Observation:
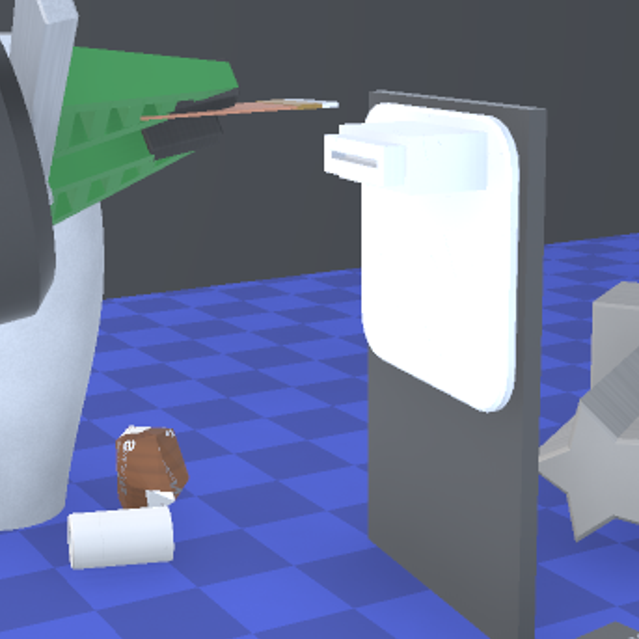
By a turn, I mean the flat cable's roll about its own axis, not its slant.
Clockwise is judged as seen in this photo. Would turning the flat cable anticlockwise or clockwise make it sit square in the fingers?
Anticlockwise

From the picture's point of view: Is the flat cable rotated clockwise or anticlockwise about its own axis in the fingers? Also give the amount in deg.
Clockwise, 31°

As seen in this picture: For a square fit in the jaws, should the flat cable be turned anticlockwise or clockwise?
Anticlockwise

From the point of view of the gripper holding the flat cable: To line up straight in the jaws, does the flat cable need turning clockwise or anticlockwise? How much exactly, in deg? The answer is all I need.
Anticlockwise, 31°
